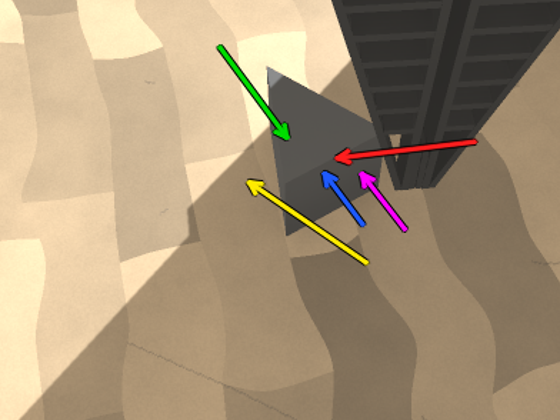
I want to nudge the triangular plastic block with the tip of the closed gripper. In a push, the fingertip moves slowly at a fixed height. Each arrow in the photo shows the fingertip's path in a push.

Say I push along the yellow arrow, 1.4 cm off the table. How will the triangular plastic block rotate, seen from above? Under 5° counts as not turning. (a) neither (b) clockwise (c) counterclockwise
b
